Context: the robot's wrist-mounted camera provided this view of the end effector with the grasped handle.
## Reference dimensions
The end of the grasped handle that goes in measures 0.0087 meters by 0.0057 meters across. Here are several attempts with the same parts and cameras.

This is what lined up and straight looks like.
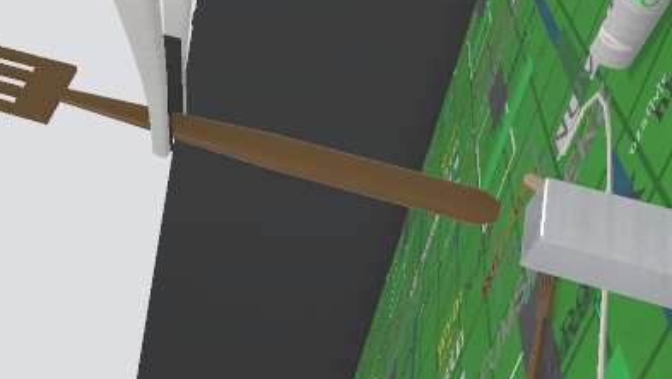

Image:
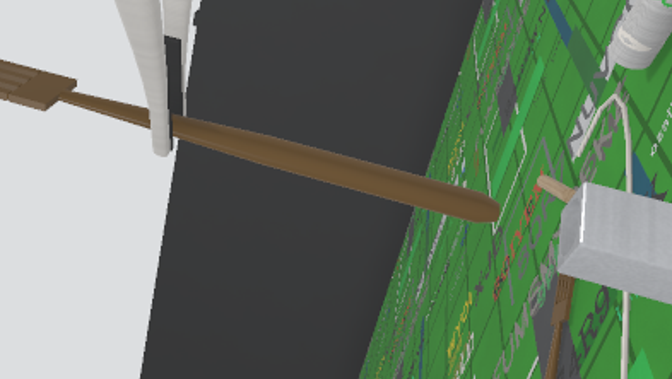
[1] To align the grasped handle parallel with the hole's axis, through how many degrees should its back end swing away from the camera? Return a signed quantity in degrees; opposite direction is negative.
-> 0

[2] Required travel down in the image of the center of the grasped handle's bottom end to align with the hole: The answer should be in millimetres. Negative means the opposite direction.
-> -1.1
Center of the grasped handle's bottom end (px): (497, 212)
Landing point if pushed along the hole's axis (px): (565, 230)
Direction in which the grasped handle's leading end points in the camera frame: [0.94, 0.26, -0.23]

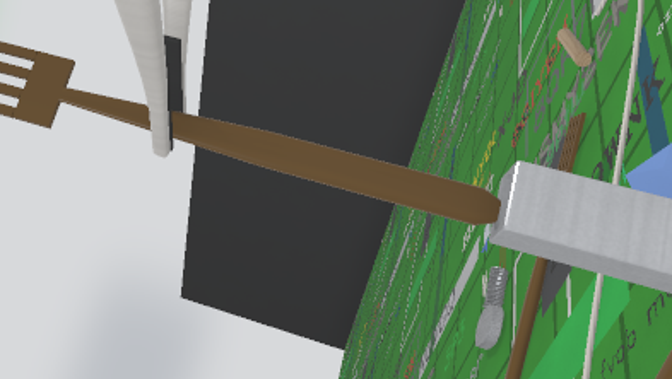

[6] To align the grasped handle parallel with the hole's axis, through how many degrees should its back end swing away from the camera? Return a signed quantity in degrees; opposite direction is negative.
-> 0

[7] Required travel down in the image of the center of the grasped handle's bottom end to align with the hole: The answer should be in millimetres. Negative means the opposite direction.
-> -2.4
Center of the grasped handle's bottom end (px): (497, 211)
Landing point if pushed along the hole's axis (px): (500, 212)
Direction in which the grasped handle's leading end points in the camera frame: [0.94, 0.26, -0.23]

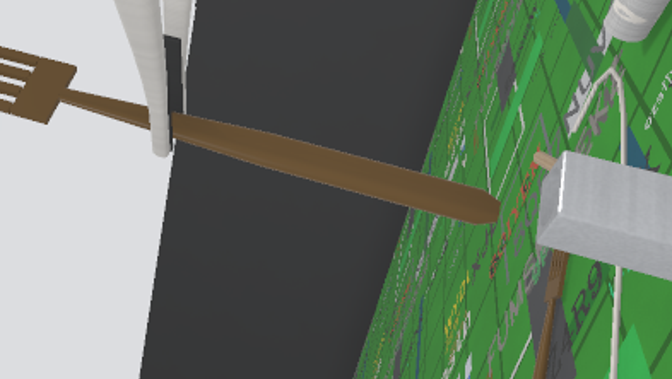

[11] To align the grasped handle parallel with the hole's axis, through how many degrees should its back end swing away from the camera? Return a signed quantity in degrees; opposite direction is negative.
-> 0

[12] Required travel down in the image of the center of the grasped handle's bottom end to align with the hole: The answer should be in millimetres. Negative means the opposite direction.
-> -6.0
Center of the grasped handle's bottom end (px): (497, 212)
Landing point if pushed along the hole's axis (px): (531, 221)
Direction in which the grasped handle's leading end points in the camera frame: [0.94, 0.26, -0.23]

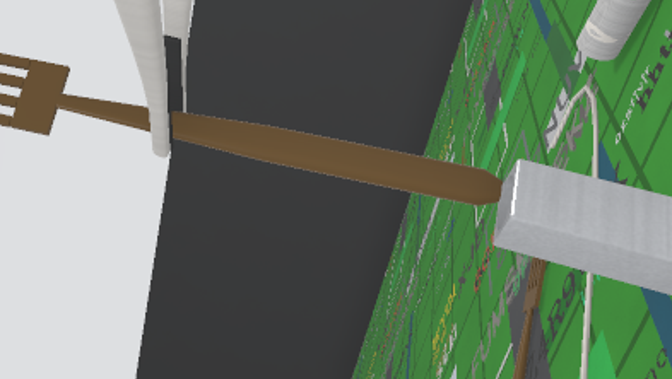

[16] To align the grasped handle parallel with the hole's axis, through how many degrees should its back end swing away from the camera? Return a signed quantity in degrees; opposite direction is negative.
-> 3

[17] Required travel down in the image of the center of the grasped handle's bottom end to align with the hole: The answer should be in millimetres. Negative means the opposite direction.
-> 2.0
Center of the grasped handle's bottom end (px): (499, 191)
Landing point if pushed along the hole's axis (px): (506, 193)
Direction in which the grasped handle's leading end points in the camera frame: [0.96, 0.20, -0.19]

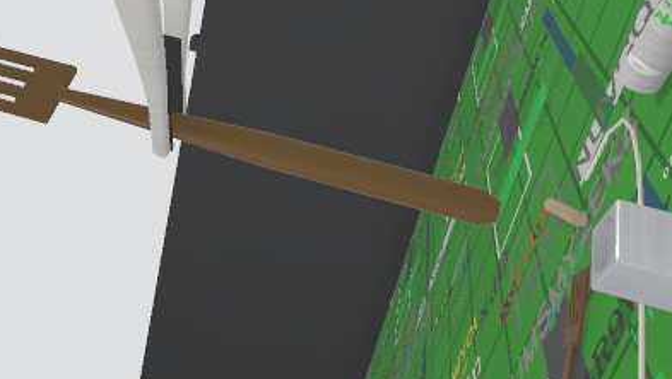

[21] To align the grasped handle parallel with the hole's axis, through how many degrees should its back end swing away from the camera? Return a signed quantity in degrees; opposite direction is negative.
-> 0

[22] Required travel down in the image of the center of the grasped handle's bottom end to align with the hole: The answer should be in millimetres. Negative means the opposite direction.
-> 0.8
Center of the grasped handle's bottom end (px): (497, 211)
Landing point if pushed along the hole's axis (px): (605, 241)
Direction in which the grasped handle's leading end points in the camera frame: [0.94, 0.26, -0.23]

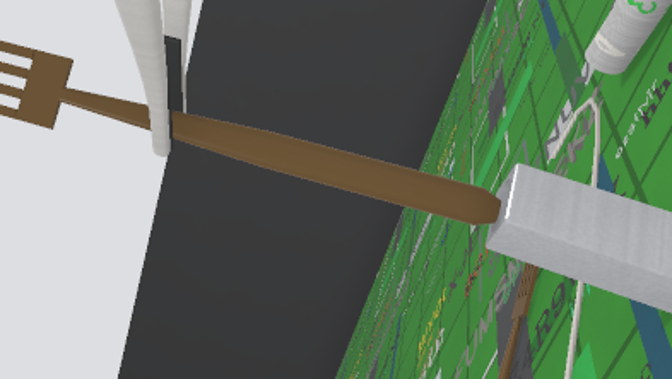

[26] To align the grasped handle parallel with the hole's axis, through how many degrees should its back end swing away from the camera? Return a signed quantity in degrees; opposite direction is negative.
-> 0

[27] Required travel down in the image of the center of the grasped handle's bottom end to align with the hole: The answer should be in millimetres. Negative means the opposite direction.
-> -1.6
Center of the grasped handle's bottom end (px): (497, 211)
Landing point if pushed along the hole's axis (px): (499, 212)
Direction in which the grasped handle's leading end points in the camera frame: [0.94, 0.26, -0.23]

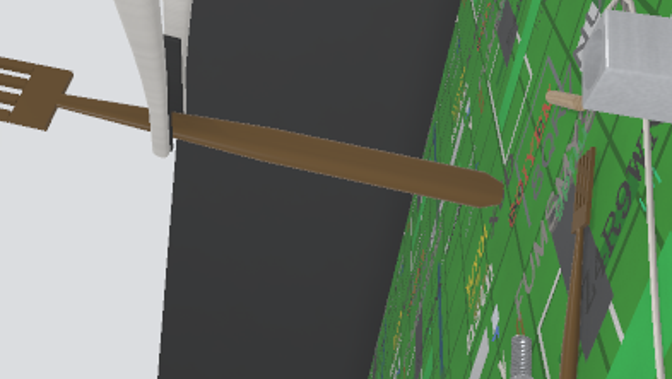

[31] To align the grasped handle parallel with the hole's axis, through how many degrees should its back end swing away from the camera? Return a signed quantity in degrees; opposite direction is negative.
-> 0

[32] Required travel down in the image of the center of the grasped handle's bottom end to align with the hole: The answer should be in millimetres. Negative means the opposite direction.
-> -31.3
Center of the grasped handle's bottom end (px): (501, 194)
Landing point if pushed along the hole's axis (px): (546, 202)
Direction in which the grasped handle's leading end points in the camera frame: [0.95, 0.21, -0.22]
